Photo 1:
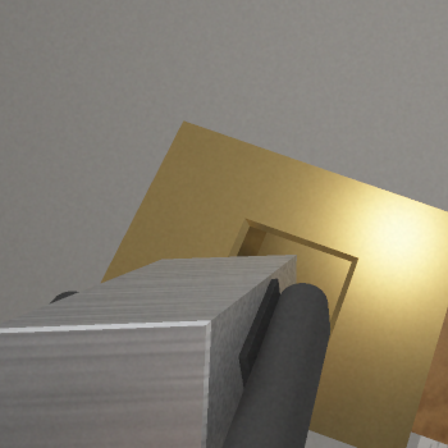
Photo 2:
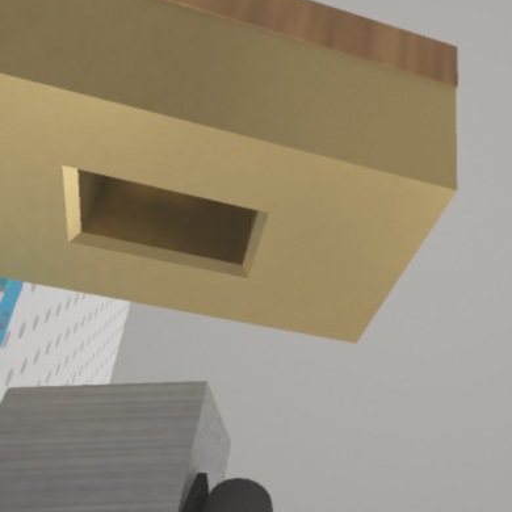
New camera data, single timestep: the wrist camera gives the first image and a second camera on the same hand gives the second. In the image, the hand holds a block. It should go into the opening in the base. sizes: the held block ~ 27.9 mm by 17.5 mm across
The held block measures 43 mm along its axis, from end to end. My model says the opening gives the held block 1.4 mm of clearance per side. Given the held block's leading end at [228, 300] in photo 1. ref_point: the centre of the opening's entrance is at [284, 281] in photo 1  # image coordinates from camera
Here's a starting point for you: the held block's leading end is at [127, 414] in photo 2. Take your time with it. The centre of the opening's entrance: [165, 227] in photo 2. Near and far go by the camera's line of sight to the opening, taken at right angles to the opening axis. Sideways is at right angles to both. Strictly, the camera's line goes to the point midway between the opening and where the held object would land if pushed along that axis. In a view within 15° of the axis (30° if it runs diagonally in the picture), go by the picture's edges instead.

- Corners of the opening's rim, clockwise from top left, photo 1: [248, 226], [351, 262], [322, 339], [215, 301]
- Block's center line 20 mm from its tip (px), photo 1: [181, 335]
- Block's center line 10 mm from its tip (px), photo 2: [106, 480]
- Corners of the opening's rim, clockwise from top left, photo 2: [73, 174], [257, 216], [240, 272], [77, 239]
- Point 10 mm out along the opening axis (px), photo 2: [150, 274]
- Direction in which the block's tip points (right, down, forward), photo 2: [-0.04, -0.67, 0.74]
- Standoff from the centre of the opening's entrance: 0.0351 m
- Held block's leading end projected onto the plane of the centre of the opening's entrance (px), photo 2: [184, 225]
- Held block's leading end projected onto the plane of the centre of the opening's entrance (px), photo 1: [269, 285]
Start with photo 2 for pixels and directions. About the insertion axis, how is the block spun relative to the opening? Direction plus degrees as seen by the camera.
CCW 20°
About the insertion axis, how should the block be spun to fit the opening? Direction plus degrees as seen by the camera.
CW 20°
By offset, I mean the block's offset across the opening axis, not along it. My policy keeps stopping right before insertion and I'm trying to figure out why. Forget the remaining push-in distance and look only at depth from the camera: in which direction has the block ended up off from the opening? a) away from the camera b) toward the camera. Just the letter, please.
b
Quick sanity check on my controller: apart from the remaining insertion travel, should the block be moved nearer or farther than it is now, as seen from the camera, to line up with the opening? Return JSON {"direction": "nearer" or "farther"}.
{"direction": "farther"}
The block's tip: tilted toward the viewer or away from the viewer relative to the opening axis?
Away
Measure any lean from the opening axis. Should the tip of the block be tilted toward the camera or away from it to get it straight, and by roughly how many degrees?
Toward the camera, 9°
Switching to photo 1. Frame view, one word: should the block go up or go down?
up
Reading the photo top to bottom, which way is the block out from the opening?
Toward the bottom
